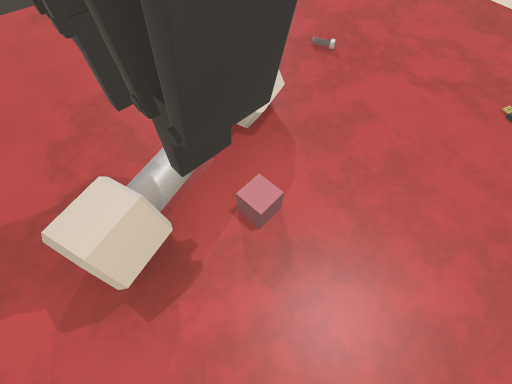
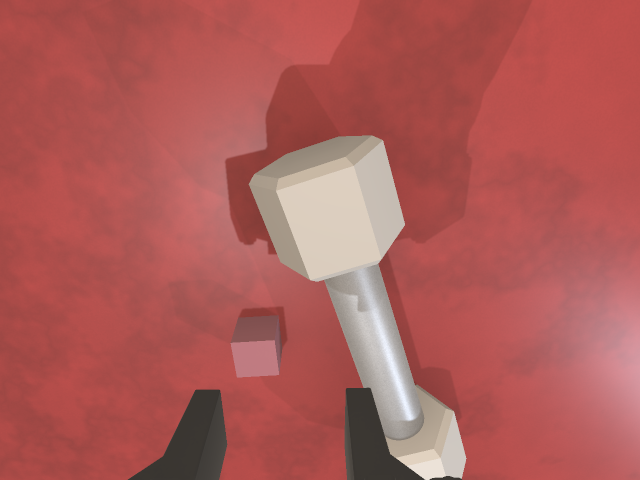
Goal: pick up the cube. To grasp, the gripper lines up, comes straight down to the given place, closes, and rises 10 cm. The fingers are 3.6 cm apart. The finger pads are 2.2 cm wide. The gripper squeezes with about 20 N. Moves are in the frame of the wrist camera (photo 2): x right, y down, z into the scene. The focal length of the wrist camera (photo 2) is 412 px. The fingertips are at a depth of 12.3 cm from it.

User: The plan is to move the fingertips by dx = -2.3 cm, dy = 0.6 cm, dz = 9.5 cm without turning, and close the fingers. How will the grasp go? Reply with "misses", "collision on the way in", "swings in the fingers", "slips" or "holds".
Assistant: holds

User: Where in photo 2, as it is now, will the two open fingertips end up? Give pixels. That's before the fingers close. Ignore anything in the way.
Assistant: [221, 352] and [290, 351]
